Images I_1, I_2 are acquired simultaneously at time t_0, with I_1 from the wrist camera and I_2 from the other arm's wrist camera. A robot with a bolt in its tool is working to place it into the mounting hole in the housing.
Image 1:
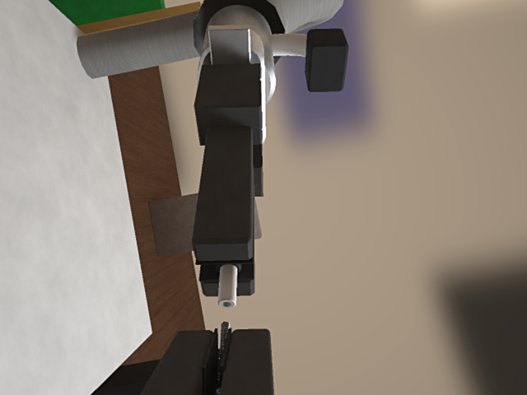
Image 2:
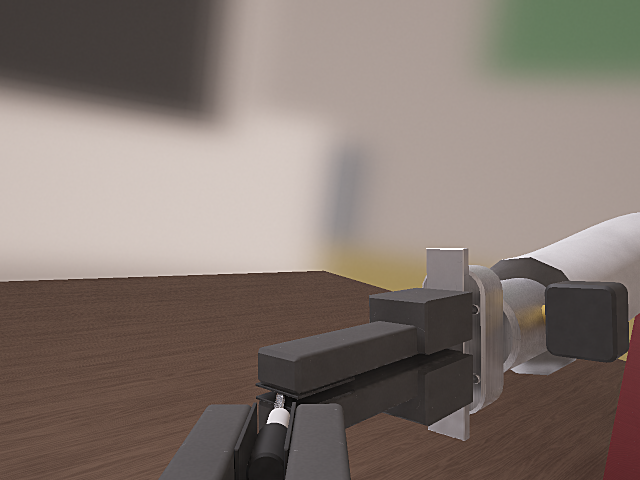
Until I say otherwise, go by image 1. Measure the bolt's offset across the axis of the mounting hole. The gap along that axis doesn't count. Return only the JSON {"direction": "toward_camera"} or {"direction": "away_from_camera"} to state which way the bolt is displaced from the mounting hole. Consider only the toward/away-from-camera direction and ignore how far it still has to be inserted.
{"direction": "away_from_camera"}
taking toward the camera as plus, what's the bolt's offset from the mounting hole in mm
-1 mm
